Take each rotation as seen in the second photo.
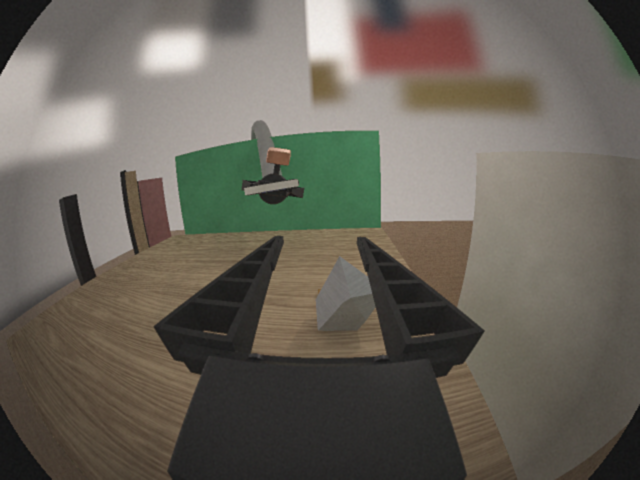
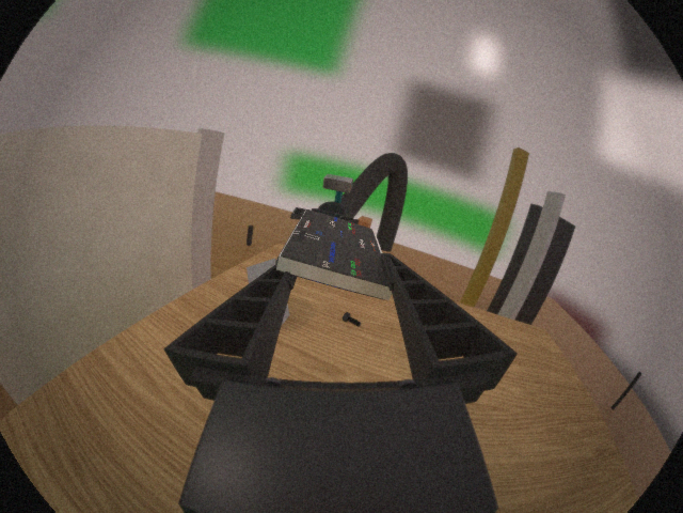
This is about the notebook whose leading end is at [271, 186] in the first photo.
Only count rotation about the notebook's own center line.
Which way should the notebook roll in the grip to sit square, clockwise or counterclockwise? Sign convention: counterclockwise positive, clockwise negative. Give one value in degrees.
17
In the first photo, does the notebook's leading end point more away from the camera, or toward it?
Toward
